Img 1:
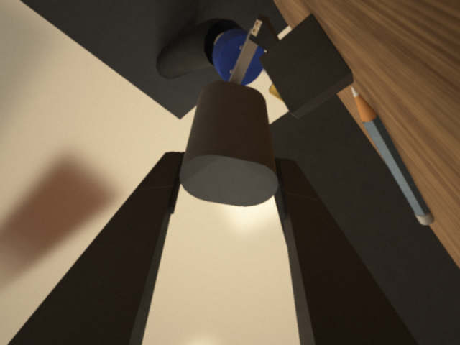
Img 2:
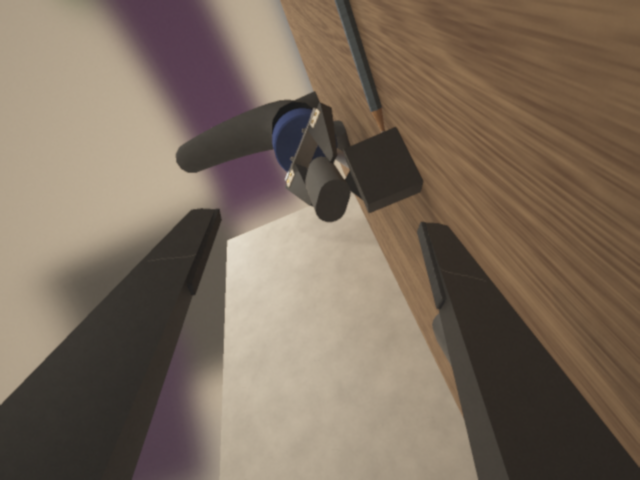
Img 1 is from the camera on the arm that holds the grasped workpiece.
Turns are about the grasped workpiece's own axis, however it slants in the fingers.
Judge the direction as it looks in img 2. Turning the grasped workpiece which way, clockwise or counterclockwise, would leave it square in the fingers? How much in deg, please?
clockwise, 10°
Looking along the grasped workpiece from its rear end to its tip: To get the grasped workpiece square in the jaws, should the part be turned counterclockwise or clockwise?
counterclockwise
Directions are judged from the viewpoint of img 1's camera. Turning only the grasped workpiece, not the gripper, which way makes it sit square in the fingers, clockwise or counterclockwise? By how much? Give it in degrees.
counterclockwise, 10°
